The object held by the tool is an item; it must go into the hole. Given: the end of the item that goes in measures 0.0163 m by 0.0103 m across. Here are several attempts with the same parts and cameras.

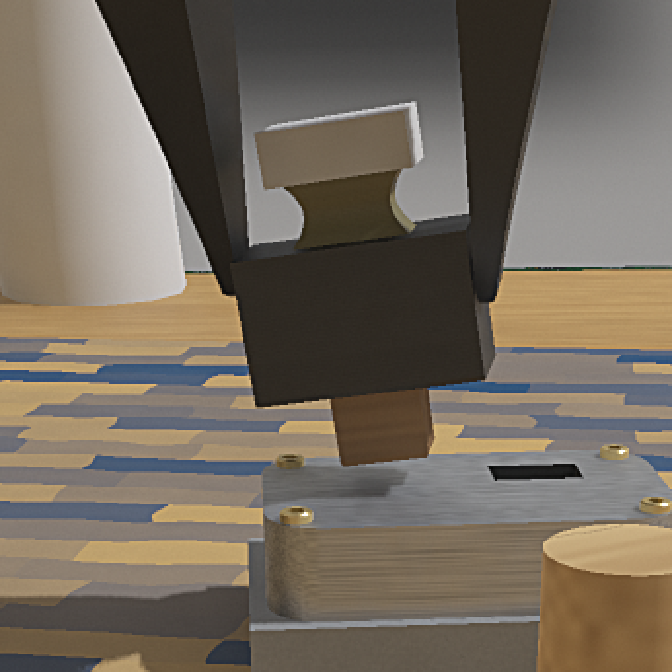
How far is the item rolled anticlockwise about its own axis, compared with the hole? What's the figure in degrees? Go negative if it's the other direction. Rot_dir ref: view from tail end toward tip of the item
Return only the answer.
-13

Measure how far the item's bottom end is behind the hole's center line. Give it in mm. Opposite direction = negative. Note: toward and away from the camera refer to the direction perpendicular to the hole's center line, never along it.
-3.9

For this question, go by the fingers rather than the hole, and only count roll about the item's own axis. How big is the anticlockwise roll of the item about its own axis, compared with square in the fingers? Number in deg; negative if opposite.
3
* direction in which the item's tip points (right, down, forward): [0.16, 0.92, 0.37]

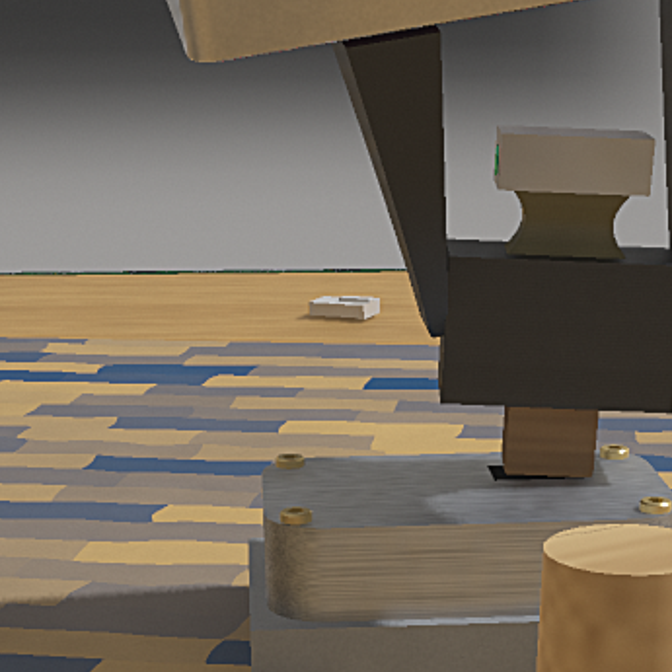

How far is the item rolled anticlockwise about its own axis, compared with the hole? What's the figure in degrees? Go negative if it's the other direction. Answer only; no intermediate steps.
-4

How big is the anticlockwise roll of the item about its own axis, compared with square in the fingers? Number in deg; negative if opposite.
-10
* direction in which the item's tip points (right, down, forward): [-0.04, 0.92, 0.39]
